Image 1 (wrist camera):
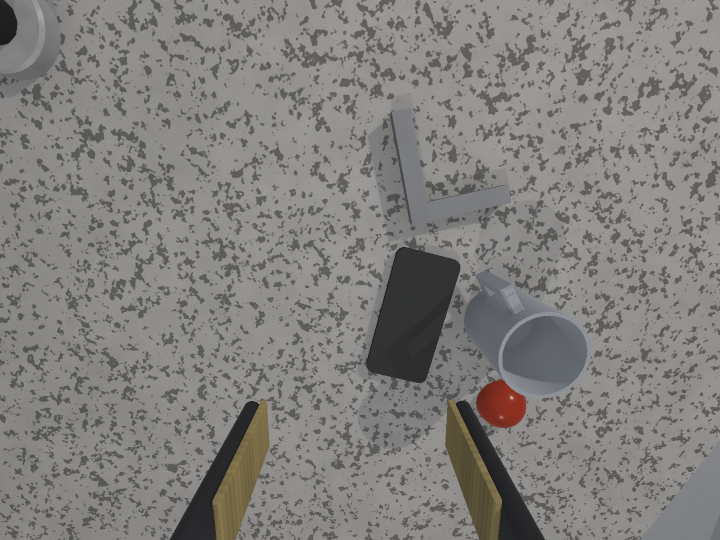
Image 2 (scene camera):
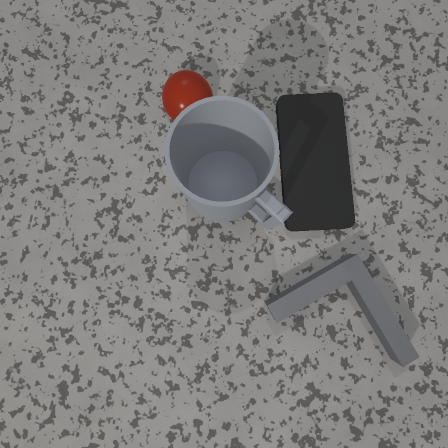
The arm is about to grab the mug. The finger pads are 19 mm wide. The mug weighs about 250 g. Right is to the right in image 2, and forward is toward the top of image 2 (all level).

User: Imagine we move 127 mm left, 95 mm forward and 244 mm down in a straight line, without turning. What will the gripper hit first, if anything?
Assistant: Nothing
